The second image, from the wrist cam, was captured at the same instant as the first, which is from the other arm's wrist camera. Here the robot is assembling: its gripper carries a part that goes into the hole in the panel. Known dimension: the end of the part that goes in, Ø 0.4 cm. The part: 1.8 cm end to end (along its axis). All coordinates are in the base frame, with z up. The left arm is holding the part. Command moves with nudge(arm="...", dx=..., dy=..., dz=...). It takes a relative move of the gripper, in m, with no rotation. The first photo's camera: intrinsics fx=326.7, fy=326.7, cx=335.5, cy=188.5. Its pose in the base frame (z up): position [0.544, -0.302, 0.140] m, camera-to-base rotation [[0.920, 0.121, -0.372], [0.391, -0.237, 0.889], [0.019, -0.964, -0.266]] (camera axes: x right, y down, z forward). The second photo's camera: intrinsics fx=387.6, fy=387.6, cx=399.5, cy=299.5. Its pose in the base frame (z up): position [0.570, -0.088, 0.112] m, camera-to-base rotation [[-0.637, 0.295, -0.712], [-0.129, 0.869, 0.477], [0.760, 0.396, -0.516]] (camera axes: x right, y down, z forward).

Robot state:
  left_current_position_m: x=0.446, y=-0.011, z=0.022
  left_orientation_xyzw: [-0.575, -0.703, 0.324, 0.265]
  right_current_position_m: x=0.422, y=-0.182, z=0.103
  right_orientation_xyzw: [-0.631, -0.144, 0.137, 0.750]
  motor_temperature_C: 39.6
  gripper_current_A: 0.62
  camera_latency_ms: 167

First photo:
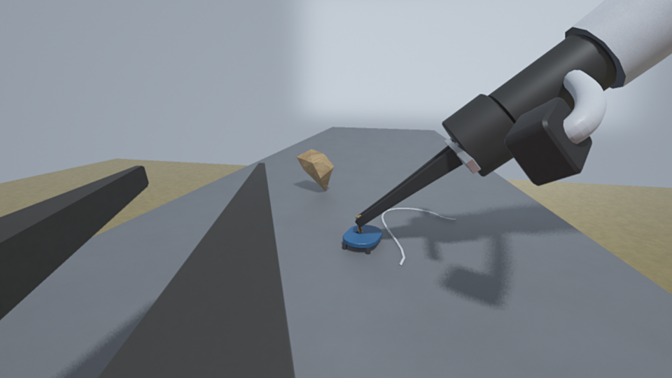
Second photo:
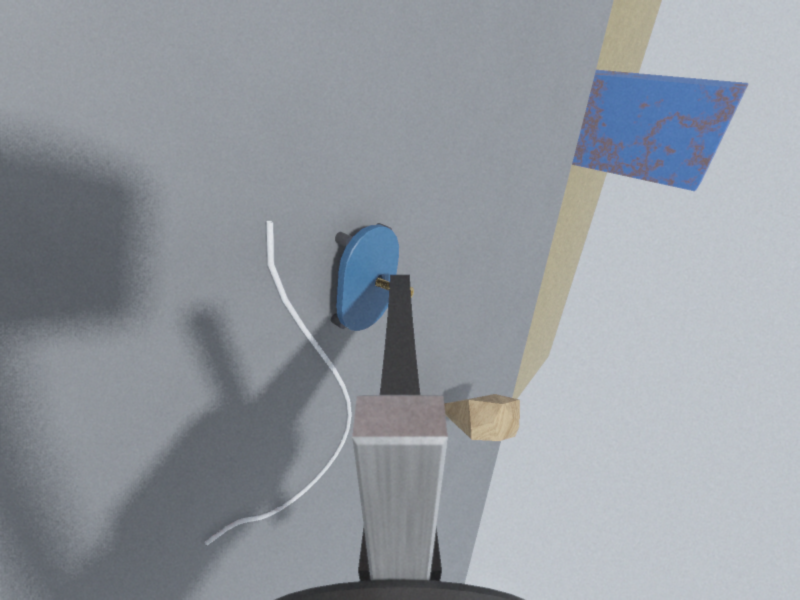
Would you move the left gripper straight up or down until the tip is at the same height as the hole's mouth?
nudge(arm="left", dx=0.000, dy=0.000, dz=0.000)
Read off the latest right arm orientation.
[-0.631, -0.144, 0.137, 0.750]
